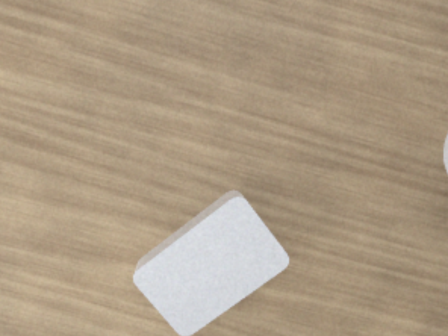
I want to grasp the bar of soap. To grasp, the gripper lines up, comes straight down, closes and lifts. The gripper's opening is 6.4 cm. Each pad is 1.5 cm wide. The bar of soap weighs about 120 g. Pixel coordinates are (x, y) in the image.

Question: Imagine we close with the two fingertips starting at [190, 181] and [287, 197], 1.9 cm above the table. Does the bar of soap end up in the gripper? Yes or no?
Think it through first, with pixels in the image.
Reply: Way in: clear.
The fingers overlap it by 0.8 cm from their tips.
They only catch its edge, so the first finger pushes it aside.
Answer: No
